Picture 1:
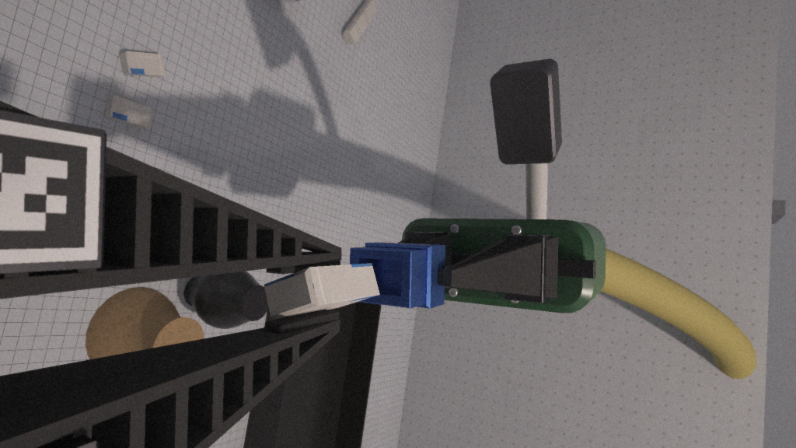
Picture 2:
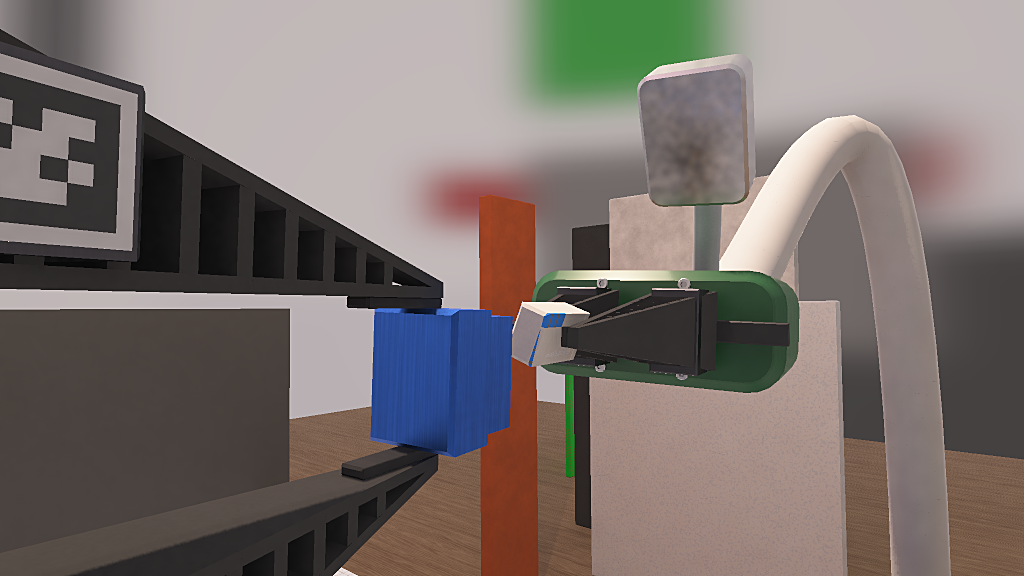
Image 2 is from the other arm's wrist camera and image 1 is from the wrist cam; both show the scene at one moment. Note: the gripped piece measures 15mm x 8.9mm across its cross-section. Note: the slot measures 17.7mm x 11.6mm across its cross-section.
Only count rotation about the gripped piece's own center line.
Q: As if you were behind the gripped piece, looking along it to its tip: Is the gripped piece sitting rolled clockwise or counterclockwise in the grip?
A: counterclockwise
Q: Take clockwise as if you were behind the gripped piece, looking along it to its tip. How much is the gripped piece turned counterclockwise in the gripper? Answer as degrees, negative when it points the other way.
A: 20
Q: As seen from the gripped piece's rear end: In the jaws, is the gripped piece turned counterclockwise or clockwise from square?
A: counterclockwise
